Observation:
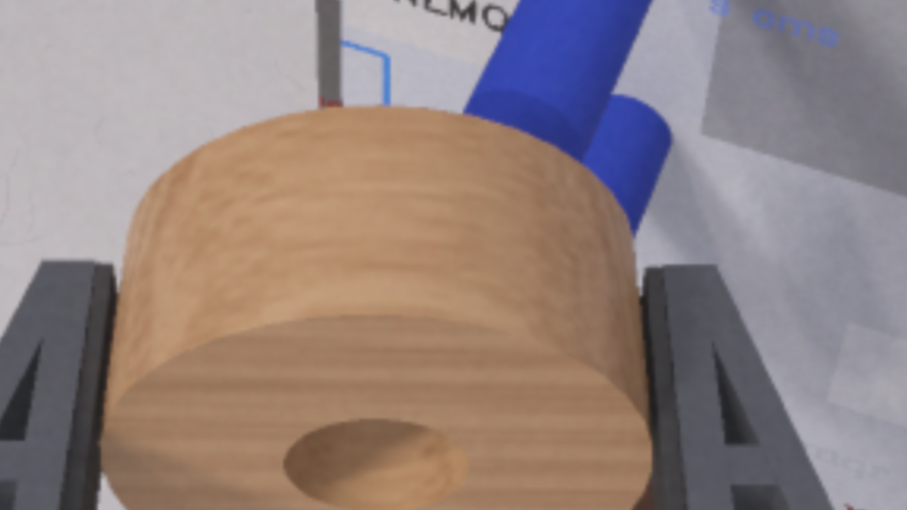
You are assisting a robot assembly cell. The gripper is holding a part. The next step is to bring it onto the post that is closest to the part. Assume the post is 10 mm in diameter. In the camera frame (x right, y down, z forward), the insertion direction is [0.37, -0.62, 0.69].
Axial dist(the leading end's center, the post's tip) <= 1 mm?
No
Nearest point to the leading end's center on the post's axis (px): (452, 284)

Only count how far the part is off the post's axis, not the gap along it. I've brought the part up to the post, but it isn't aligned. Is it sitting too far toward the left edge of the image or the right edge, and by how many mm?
The left edge, 5.4 mm

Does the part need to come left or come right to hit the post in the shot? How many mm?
Right, 5.4 mm
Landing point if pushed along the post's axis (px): (454, 116)

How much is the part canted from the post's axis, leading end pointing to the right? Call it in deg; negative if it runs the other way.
-22

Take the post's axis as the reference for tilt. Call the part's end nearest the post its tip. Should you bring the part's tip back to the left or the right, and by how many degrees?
The right, 22°
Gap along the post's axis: 14.9 mm
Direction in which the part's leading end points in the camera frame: [0.00, -0.71, 0.71]

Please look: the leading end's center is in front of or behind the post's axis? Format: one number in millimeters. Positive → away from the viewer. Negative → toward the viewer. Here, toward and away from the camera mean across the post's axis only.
1.5
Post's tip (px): (522, 136)
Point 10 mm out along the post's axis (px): (476, 233)
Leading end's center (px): (380, 261)
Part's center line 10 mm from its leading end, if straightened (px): (325, 370)
